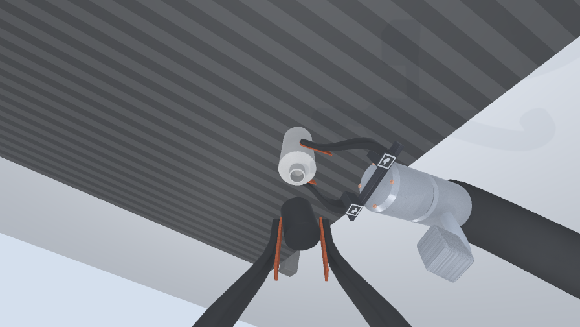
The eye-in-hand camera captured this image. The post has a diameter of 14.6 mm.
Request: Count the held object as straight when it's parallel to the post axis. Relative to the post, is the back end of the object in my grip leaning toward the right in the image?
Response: Yes
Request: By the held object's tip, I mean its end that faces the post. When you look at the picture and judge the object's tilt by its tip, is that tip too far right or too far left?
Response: The tip is too far left.
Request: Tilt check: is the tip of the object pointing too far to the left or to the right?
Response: left
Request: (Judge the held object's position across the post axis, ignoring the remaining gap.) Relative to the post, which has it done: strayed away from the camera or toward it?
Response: toward
